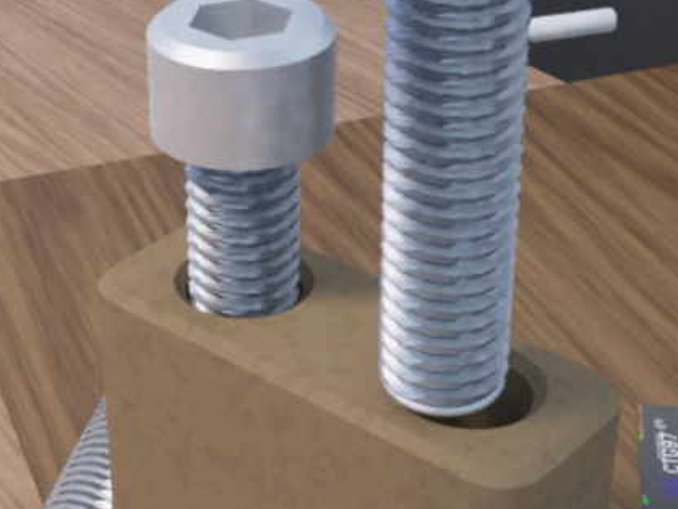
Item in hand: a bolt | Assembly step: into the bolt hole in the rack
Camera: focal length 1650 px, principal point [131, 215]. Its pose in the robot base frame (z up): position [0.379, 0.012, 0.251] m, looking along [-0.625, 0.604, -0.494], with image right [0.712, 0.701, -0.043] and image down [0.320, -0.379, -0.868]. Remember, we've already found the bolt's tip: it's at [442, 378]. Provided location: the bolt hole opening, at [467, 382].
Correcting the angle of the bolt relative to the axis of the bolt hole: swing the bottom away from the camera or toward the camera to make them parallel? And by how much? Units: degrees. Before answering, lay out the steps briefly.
Bottom at [442, 378]
50 mm back along its center line: [453, 103]
If it were straight, that would be at [459, 90]
The difference has a component of 12.9 px toward the camera
At about 3.06 px/mm, that's 12.9 / 3.06 = 4.2 mm
Its back end leans asin(4.2 / 50) = 5° that way, so its bottom points away from the camera
So: toward, 5°
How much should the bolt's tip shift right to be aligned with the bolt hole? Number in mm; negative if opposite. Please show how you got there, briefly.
Bottom at [442, 378], bolt hole at [467, 382]
Gap along the axis ≈ 3.0 mm
Pushed straight in, it lands at [441, 393]
Its miss has a component of 25.7 px left
Scale that way ≈ 6.43 px/mm
Offset = 25.7 / 6.43 = 4.0 mm
So: +4.0
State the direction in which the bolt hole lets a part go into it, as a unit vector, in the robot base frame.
[0.00, 0.00, -1.00]
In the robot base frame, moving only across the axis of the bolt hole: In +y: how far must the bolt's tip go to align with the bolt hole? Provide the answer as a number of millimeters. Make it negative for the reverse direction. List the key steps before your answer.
Move right ≈ 4.0 mm, along [0.84, 0.54, 0.00]
Move away from the camera ≈ 3.8 mm, along [-0.54, 0.84, 0.00]
y: 4.0 × 0.54 + 3.8 × 0.84 = 5.4 mm
So: +5.4
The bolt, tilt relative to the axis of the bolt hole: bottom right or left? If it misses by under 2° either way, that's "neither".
neither
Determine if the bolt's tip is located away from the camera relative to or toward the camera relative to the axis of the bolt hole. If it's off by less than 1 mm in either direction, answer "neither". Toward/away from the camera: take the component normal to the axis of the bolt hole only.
toward
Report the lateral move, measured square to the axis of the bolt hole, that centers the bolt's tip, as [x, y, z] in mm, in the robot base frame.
[1.3, 5.3, 0.0]
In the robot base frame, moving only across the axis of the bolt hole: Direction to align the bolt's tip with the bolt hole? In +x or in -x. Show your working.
Move right ≈ 4.0 mm, along [0.84, 0.54, 0.00]
Move away from the camera ≈ 3.8 mm, along [-0.54, 0.84, 0.00]
x: 4.0 × 0.84 + 3.8 × -0.54 = 1.3 mm
So: +x
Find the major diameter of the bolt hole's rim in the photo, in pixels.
133 px
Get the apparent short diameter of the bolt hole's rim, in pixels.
75 px
